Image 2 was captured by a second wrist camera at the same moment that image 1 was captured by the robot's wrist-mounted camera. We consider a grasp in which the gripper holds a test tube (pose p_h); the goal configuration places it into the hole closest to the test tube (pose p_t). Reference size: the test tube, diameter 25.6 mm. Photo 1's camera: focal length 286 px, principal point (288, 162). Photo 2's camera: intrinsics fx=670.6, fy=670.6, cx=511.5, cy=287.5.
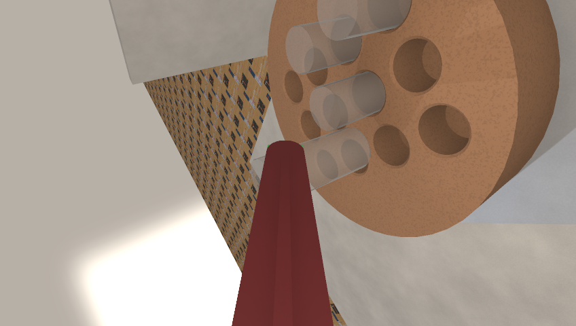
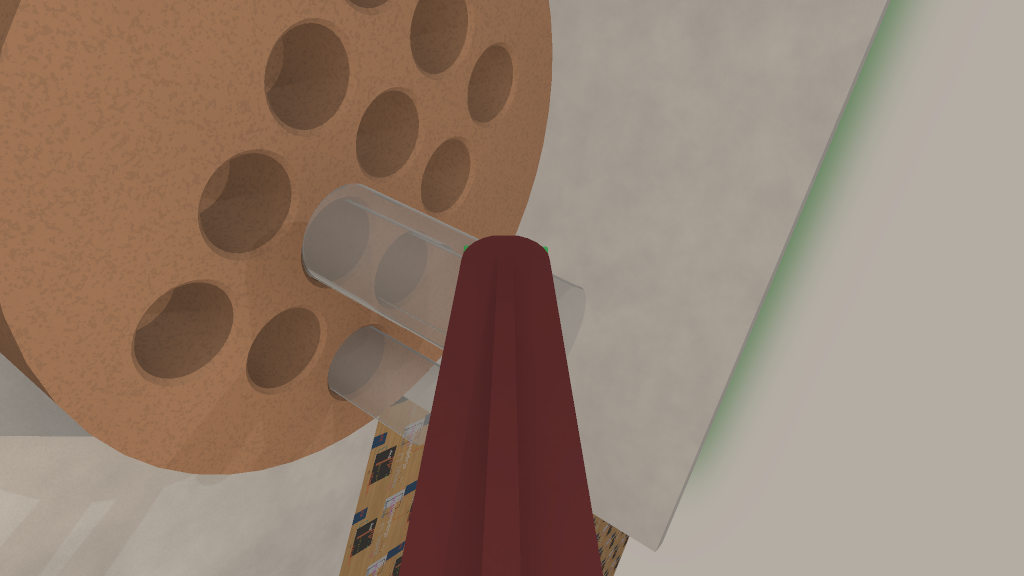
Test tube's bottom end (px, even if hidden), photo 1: (354, 147)
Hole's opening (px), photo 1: (388, 146)
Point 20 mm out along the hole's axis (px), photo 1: (366, 158)
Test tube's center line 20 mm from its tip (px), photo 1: (328, 157)
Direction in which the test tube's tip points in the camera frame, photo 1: [0.82, -0.31, 0.48]
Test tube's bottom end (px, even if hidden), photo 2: (340, 231)
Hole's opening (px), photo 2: (252, 206)
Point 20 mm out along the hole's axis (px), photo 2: (305, 234)
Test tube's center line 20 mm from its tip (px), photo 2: (401, 263)
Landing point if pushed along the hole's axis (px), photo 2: (282, 202)
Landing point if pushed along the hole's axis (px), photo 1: (378, 135)
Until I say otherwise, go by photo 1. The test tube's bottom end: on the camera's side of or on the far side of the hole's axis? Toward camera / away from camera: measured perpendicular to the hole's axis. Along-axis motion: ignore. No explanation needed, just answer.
Far side
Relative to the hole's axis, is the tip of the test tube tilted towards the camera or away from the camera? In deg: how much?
1° away
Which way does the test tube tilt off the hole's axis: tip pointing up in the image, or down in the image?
Down
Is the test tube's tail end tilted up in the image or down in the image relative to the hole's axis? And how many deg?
3° up
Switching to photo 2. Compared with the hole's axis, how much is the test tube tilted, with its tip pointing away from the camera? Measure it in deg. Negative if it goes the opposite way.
-3
